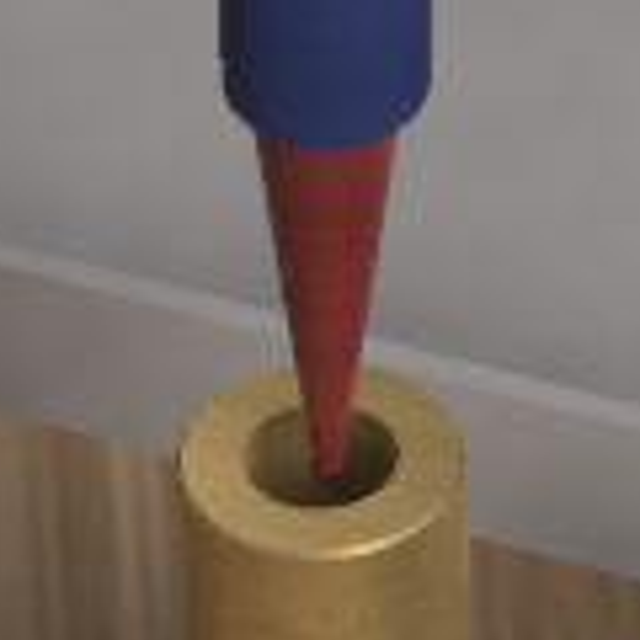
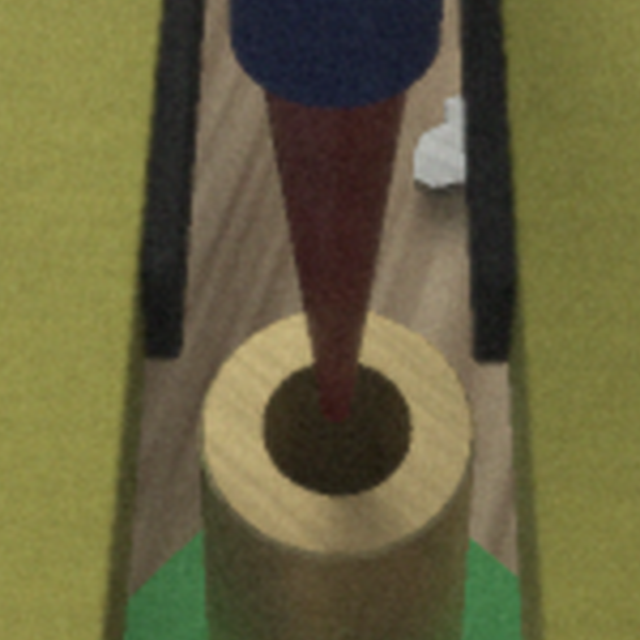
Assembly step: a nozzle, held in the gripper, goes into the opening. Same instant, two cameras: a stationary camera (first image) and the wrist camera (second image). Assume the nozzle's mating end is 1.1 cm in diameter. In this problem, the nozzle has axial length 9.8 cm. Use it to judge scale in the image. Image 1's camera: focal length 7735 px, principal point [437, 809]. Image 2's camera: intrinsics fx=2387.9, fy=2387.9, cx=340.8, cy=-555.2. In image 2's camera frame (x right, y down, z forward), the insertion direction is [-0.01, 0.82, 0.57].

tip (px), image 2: [336, 409]
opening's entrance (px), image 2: [337, 426]
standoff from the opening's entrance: 0.2 mm
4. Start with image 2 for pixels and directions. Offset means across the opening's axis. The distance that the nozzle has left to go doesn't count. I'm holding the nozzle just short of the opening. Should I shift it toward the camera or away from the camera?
I should shift it toward the camera.
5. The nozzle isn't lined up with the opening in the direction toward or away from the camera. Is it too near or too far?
Too far
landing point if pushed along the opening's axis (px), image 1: [327, 466]
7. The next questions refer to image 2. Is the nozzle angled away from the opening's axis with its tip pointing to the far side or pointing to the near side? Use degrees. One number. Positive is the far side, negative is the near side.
-5
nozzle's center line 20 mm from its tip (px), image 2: [335, 223]
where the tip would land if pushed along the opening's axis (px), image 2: [336, 411]
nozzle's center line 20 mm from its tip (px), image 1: [326, 267]
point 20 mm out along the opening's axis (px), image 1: [308, 245]
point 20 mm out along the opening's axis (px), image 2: [339, 258]
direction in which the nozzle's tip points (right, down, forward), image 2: [0.00, 0.87, 0.50]
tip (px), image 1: [327, 463]
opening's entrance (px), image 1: [320, 456]
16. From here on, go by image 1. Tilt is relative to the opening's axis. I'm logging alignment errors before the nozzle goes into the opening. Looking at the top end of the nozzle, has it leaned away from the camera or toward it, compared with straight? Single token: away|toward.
toward
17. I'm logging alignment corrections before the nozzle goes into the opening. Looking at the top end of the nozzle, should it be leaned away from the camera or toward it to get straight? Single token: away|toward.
away
